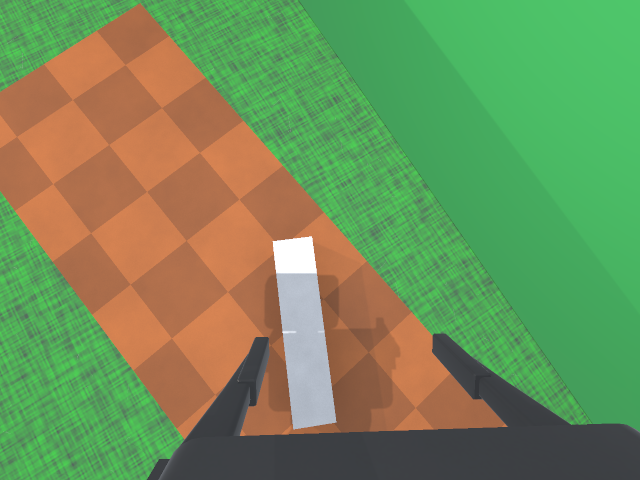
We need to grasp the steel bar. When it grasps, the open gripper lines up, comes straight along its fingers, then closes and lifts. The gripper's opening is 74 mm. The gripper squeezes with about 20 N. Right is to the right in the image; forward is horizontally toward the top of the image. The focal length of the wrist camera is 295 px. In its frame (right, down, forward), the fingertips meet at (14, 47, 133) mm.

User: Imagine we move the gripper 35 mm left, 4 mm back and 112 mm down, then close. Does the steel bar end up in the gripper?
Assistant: Yes

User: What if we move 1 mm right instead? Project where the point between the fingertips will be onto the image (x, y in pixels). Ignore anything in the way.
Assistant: (353, 344)

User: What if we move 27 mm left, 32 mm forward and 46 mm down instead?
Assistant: (295, 277)
